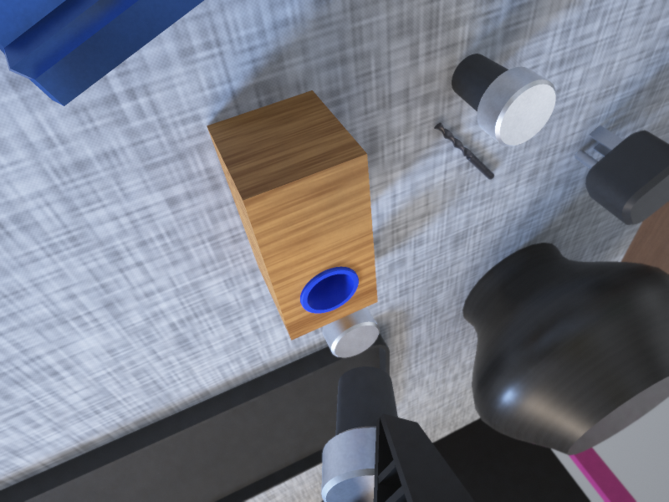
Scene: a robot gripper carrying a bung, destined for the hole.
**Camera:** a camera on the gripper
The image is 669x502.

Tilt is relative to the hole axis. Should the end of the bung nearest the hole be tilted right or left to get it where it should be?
left
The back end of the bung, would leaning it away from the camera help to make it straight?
Yes
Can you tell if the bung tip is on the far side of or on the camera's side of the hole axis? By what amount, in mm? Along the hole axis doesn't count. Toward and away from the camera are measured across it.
Camera's side, 2 mm
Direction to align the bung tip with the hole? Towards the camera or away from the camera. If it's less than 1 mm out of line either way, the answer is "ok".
Away
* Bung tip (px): (365, 383)
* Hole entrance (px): (331, 292)
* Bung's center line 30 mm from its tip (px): (371, 492)
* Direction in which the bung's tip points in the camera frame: [0.00, -0.61, 0.79]
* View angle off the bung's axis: 53°
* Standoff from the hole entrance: 35 mm
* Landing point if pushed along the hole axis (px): (317, 295)
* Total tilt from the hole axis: 26°
